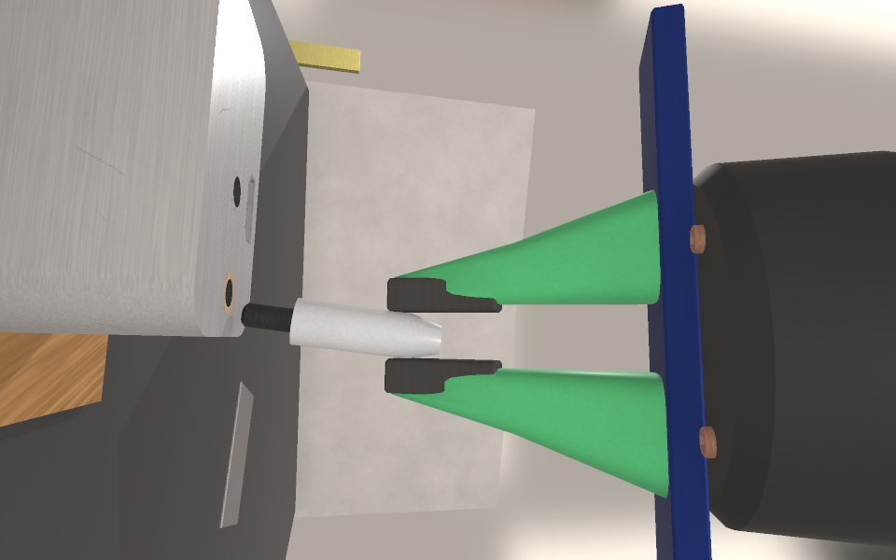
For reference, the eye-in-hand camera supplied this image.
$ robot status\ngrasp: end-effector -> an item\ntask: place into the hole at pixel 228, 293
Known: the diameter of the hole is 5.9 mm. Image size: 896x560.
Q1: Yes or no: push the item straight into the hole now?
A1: No. Tilt the item's rear end 6 degrees toward the top of the picture, pivoting on its tip. Shift the item 4.4 mm toward the top of the picture and 6.7 mm to the near side. Then guide it straight in.
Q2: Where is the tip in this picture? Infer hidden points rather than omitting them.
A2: (243, 314)
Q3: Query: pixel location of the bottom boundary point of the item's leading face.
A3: (242, 322)
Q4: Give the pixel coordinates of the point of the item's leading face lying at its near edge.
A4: (241, 314)
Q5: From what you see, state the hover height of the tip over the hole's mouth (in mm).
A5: 1.7 mm
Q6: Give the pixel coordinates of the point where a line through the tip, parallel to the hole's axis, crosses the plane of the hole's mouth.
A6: (235, 314)
